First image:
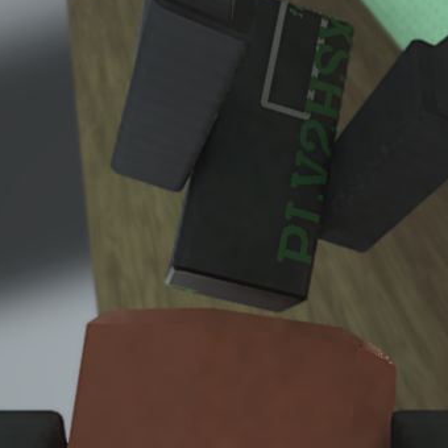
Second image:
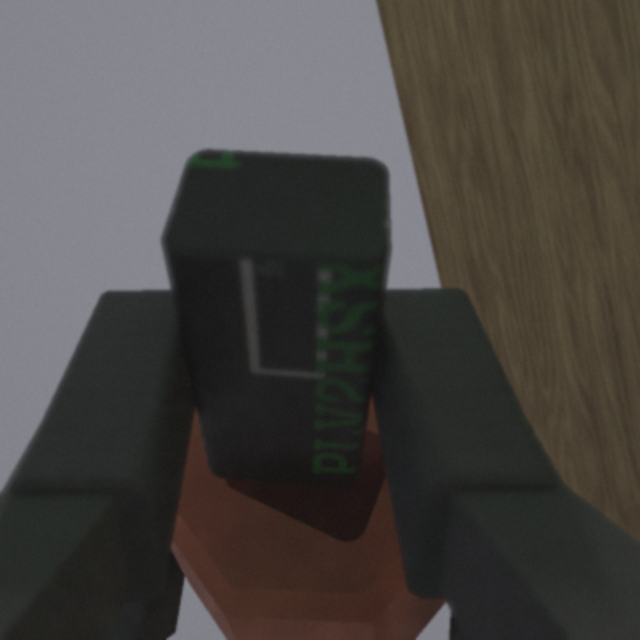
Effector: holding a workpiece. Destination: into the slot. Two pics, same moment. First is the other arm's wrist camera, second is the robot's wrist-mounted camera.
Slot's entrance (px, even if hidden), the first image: (246, 334)
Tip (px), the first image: (232, 293)
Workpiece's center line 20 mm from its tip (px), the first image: (257, 170)
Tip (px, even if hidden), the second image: (287, 432)
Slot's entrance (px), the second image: (308, 461)
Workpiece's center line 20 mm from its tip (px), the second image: (285, 349)
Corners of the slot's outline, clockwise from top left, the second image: (268, 390), (398, 442), (358, 549), (216, 481)
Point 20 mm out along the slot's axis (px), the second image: (296, 381)
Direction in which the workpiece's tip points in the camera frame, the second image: [0.01, 0.75, 0.66]
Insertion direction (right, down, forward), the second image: [0.09, 0.77, 0.63]
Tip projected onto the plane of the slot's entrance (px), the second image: (291, 454)
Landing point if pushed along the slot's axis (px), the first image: (228, 333)
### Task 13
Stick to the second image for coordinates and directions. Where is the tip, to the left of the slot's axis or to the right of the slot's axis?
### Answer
Left
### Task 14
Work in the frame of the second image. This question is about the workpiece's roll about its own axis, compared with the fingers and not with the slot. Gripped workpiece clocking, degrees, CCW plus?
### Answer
-5.9°
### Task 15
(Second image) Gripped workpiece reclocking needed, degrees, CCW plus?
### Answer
+5.9°
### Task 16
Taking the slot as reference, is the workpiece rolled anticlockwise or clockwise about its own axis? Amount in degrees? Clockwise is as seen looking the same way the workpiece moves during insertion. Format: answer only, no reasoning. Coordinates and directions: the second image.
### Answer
21.0 degrees anticlockwise
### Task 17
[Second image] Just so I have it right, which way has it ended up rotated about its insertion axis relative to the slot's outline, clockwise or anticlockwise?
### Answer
Anticlockwise
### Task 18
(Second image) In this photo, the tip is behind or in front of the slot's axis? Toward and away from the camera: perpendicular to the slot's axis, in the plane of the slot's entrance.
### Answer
Behind
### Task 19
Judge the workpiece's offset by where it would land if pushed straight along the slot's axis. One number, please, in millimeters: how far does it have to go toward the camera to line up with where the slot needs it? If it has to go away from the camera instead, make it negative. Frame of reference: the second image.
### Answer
+1.5 mm
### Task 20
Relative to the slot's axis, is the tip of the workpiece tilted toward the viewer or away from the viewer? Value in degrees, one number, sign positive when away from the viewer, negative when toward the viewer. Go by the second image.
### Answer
2.9
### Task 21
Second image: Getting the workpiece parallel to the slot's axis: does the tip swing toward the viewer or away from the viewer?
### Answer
Toward
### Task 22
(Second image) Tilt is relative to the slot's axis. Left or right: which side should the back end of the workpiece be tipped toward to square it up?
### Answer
Left
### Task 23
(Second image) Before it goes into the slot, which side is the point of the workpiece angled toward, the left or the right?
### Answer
It's angled toward the left.
